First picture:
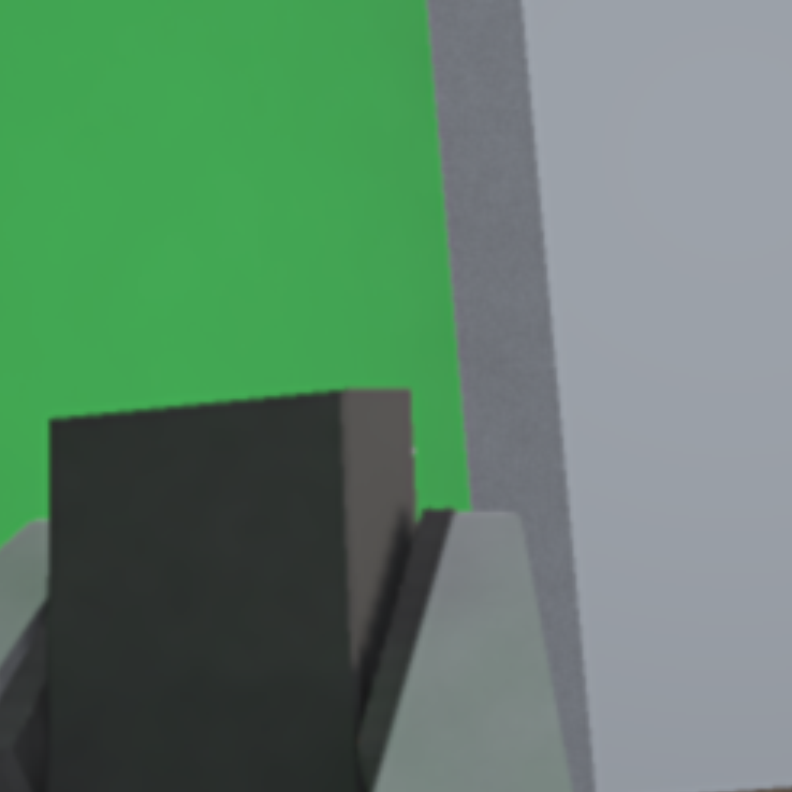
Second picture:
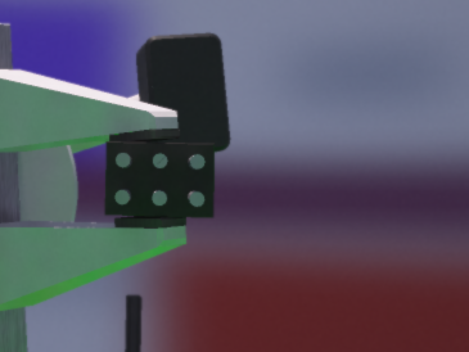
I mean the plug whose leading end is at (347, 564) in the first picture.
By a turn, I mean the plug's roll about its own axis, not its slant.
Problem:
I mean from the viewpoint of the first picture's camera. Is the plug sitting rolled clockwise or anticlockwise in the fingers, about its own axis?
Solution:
anticlockwise

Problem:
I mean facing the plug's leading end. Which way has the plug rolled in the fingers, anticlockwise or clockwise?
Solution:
clockwise

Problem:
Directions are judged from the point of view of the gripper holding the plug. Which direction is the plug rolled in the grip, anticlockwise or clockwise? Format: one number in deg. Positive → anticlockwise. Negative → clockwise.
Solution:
5

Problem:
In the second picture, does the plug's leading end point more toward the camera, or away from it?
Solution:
toward

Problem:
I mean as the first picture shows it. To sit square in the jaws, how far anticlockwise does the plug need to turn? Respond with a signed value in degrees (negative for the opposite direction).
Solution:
-5
